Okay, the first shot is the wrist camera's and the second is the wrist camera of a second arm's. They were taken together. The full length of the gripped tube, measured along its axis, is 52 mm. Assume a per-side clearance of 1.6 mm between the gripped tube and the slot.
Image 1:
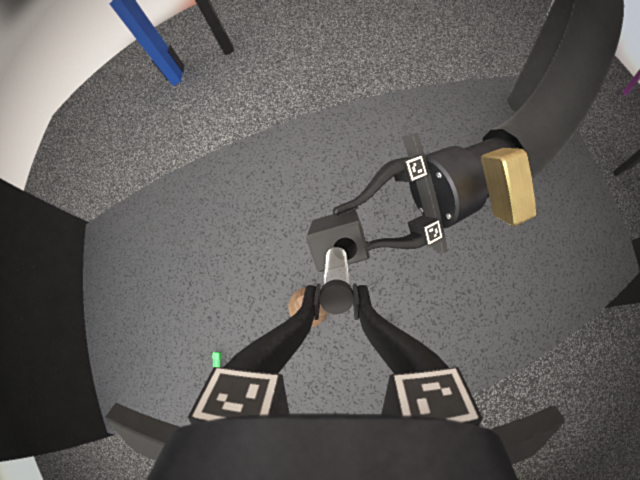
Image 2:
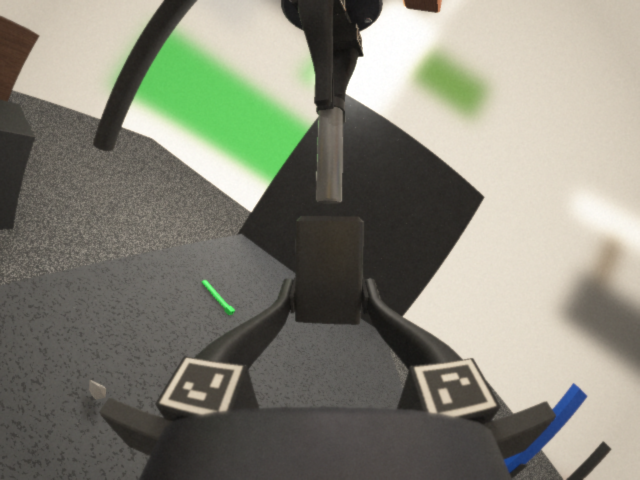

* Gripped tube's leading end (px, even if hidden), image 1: (336, 256)
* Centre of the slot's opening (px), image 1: (345, 249)
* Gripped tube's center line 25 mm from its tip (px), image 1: (336, 273)
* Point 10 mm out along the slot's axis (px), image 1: (345, 254)
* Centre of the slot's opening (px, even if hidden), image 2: (327, 218)
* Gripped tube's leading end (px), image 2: (328, 202)
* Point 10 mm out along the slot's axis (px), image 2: (328, 195)
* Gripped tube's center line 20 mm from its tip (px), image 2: (329, 160)
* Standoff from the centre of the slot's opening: 8 mm
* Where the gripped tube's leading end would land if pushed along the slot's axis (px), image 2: (328, 219)
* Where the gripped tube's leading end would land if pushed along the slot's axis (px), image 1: (336, 251)
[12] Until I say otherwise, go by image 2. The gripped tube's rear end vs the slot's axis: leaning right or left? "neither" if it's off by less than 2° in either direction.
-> neither
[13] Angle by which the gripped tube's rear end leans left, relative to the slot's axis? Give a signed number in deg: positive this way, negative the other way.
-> 0
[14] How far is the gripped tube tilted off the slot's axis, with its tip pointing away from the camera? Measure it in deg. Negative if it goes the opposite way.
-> 0
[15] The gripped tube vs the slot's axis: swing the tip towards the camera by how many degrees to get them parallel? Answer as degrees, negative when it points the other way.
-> 0
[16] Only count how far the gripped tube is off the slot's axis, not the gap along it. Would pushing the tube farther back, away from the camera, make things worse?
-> Yes
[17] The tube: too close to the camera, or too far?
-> Too far
